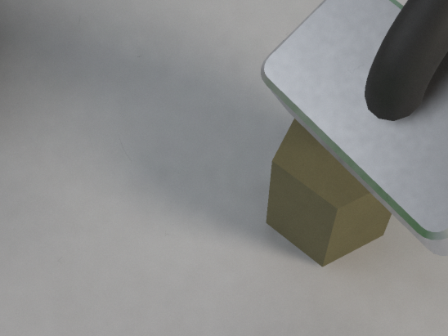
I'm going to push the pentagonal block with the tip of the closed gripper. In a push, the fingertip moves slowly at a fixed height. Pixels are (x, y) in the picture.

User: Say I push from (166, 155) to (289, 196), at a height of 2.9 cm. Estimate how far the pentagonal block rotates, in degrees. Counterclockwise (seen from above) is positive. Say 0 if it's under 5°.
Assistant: 25
